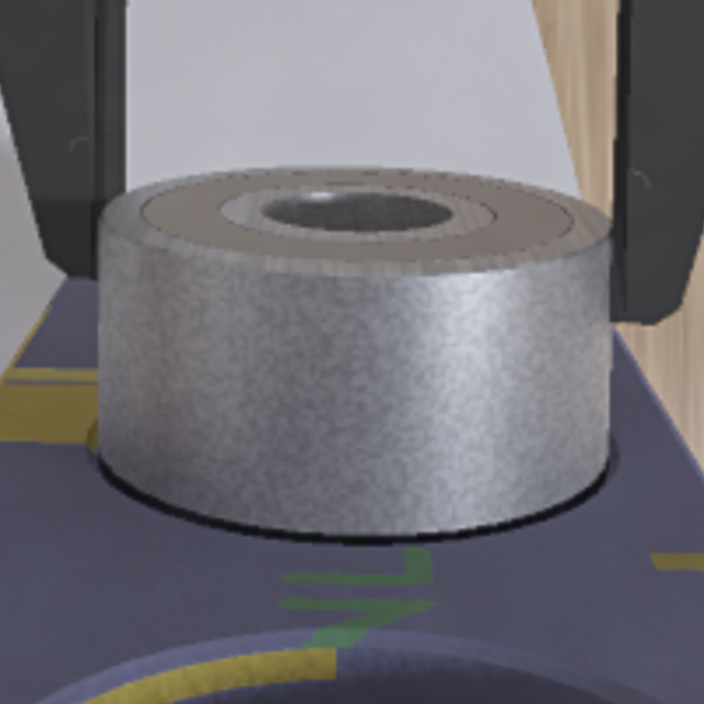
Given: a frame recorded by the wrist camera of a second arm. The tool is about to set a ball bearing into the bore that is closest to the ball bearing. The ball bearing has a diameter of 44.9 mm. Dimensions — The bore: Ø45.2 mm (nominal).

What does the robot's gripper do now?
It's lined up and straight, so guide it straight in.
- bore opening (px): (352, 435)
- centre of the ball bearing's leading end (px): (352, 432)
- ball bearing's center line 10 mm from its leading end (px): (354, 321)
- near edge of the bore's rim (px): (350, 540)
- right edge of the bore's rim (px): (606, 442)
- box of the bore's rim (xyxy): [96, 359, 608, 540]
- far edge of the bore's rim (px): (353, 359)
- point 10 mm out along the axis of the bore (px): (354, 325)
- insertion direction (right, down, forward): [-0.02, 1.00, 0.06]
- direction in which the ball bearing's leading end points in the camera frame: [-0.02, 1.00, 0.05]
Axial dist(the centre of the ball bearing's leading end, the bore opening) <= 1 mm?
yes
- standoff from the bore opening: 0 mm
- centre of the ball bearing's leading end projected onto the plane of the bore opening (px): (352, 435)
